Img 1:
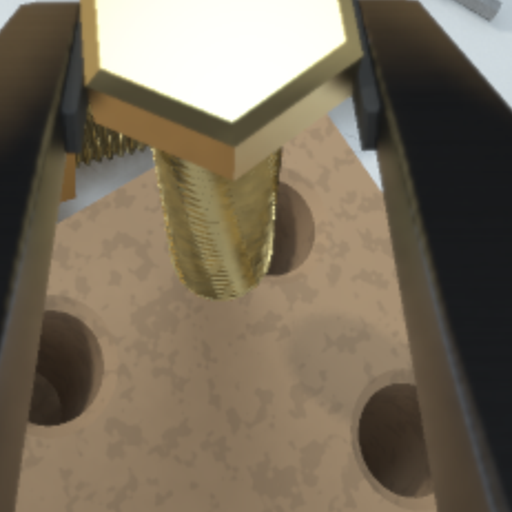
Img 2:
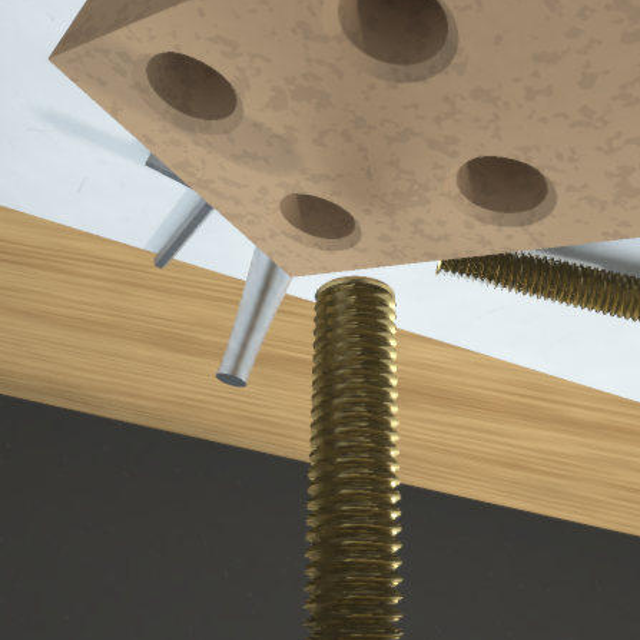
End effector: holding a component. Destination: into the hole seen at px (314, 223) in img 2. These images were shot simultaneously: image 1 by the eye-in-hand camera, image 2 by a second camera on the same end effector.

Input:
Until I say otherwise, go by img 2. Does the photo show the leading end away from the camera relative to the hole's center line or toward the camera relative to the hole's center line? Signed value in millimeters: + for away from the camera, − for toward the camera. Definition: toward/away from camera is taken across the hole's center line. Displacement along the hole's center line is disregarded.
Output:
-14

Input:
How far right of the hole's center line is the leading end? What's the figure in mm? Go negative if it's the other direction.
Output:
12

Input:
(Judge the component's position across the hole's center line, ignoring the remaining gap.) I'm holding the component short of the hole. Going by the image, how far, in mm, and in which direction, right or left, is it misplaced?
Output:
12 mm, right

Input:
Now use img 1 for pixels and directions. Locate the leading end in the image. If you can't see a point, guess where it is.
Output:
[219, 250]

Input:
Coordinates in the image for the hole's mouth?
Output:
[271, 222]

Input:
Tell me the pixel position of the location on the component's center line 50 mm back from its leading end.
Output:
[217, 137]

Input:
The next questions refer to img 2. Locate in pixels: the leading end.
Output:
[355, 294]

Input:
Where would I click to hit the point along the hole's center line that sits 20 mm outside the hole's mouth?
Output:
[287, 301]

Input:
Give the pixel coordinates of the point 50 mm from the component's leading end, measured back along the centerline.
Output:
[353, 570]

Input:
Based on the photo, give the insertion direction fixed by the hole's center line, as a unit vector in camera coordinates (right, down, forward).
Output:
[0.23, -0.83, 0.50]

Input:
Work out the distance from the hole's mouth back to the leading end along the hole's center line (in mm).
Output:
21 mm

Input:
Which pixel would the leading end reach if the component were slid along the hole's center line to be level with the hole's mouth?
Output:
[380, 209]

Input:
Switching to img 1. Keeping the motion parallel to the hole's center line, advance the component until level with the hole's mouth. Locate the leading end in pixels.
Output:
[190, 283]
